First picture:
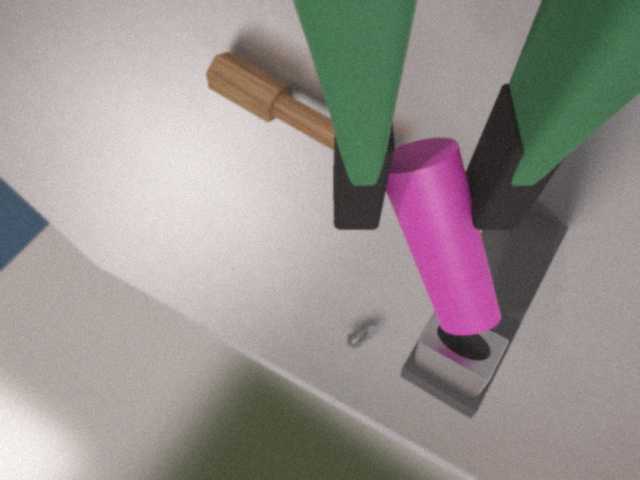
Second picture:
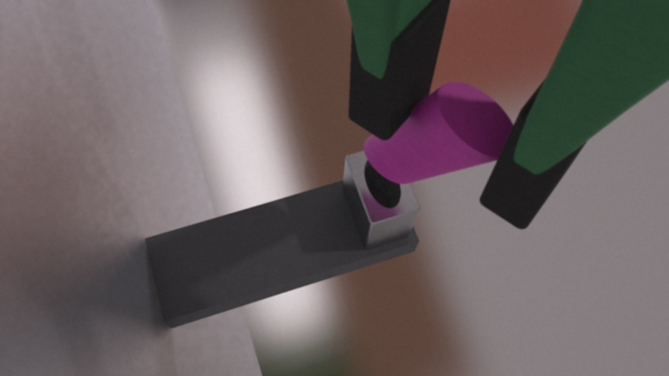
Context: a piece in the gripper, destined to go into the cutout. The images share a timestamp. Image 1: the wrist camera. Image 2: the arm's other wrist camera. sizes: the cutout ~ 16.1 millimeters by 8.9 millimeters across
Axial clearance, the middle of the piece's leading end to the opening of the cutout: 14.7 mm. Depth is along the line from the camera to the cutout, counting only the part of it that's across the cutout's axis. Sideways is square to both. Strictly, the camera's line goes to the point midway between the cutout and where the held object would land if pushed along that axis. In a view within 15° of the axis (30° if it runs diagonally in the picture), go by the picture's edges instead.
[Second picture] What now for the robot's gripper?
Tilt the piece's back end 12° to the left and 18° further from the camera, pivoting on its tip. Twist it 33° clockwise, as seen from its back end. Shift the piece 0.07 cm further from the camera. Then guide it straight in.
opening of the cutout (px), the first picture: (463, 341)
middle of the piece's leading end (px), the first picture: (470, 320)
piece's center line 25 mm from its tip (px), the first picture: (451, 263)
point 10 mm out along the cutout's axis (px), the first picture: (469, 328)
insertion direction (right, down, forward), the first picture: [0.07, 0.50, 0.86]
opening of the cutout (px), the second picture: (382, 181)
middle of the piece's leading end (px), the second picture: (389, 160)
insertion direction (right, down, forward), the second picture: [-0.03, 0.40, 0.92]
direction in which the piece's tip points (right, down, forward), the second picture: [-0.14, 0.06, 0.99]
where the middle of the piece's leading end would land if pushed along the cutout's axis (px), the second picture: (383, 184)
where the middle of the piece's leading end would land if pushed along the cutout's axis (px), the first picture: (461, 339)

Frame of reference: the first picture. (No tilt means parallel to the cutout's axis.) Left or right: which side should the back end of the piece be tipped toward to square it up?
Right

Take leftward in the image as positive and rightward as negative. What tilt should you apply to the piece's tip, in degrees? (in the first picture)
21°
